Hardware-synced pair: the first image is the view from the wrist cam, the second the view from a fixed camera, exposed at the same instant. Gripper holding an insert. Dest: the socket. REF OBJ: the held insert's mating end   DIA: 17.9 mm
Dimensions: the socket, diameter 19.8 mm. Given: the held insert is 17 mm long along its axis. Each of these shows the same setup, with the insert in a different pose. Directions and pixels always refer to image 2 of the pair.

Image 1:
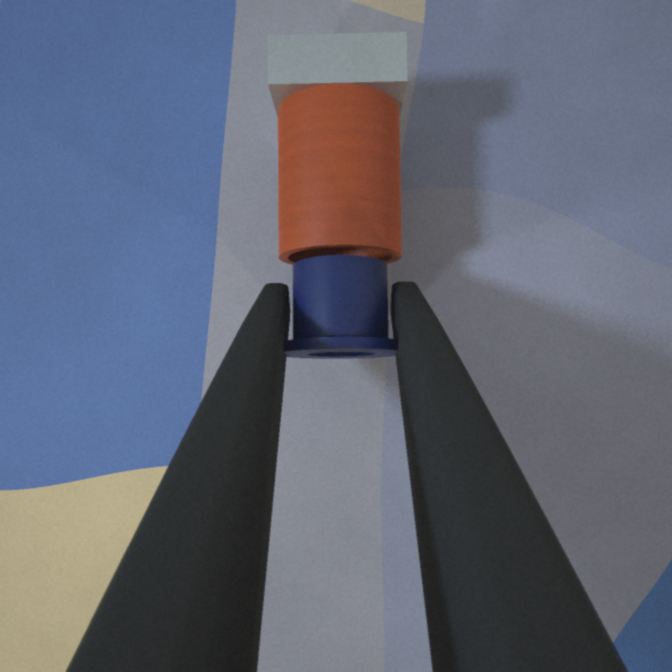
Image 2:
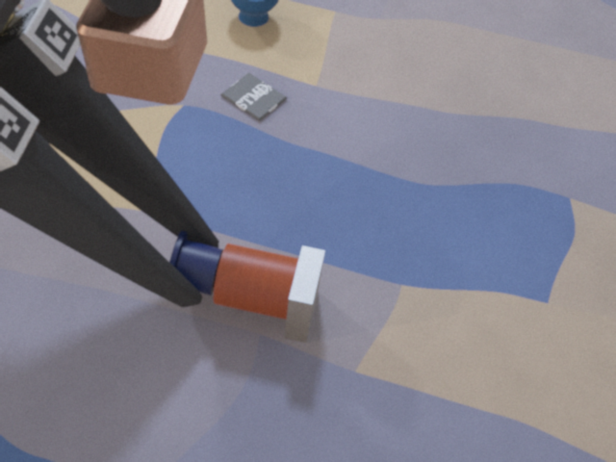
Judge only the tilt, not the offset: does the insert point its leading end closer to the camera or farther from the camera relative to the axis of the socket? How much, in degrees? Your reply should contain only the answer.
farther, 3°

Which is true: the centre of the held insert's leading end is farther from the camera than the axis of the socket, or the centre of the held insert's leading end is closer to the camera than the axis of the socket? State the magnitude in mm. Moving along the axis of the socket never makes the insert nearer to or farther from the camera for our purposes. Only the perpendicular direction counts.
0 mm

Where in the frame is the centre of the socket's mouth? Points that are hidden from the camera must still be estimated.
x=221, y=273

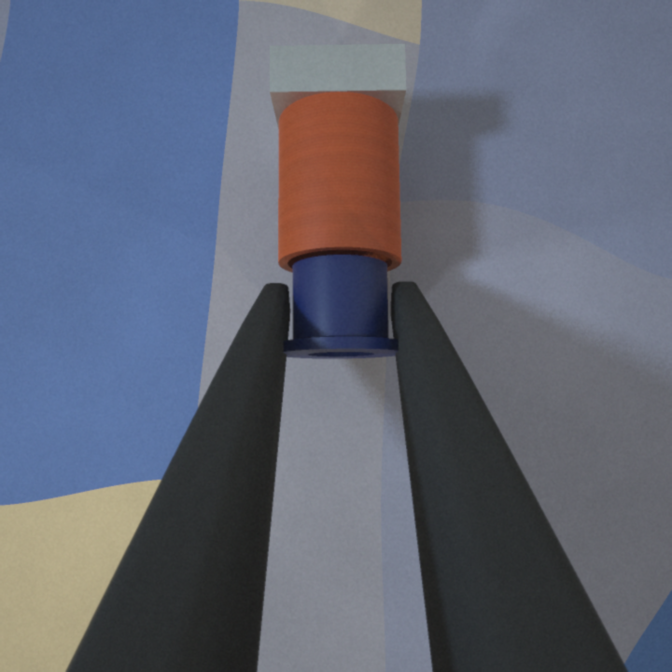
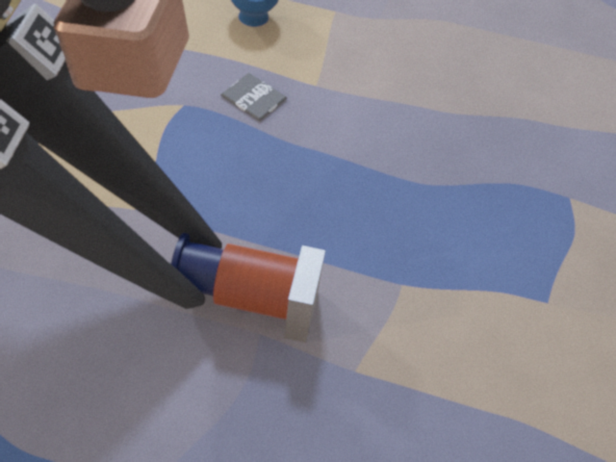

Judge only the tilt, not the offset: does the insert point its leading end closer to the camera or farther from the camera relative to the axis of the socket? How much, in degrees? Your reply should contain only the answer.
0°

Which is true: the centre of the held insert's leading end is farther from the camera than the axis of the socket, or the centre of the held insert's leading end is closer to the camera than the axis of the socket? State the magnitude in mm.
0 mm

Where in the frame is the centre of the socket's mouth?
x=221, y=273
